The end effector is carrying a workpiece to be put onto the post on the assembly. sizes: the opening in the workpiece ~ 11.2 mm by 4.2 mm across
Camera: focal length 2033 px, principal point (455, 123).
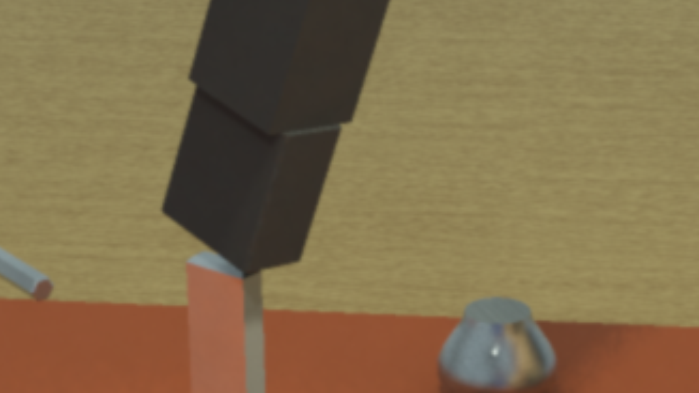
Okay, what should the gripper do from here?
Tilt the workpiece's top 16° left and 6° farther from the camera, pivoting on its leading end. Twist it 4° counterclockwise, as seen from its top. Shift the workpiece 1.1 mm left and 1.0 mm farther from the camera. Then slide it straight on.
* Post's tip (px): (223, 260)
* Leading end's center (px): (230, 236)
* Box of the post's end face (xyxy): [194, 250, 252, 270]
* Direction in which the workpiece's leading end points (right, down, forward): [-0.30, 0.88, 0.36]
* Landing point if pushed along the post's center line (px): (231, 262)
